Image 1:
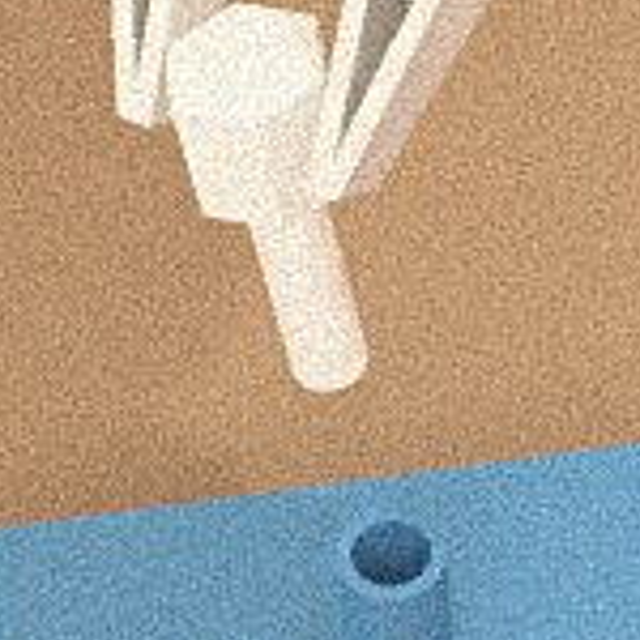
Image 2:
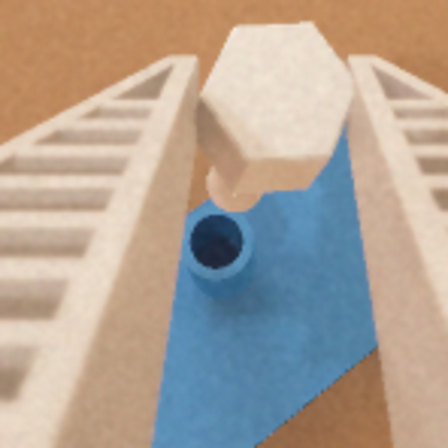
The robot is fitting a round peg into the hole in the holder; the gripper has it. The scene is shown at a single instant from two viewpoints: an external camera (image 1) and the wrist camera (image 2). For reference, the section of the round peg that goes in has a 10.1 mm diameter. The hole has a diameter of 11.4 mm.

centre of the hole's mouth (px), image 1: (391, 553)
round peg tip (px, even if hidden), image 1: (331, 365)
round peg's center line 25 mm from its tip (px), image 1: (292, 230)
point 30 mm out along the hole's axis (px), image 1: (380, 420)
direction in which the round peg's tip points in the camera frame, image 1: [0.12, 0.60, 0.79]
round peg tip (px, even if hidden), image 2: (235, 184)
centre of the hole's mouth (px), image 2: (216, 241)
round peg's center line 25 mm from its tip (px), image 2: (253, 147)
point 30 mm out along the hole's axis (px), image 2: (208, 211)
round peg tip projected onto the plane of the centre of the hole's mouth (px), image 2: (241, 229)
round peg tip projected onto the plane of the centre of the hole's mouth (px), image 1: (349, 552)

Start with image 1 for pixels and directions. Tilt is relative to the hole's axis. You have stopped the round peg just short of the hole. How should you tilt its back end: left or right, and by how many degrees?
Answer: Right, 7°

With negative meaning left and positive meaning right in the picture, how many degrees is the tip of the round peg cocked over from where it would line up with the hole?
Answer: 7°

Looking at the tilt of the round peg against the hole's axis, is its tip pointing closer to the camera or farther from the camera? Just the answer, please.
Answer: closer

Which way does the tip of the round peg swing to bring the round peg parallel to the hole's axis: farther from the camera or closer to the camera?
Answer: farther
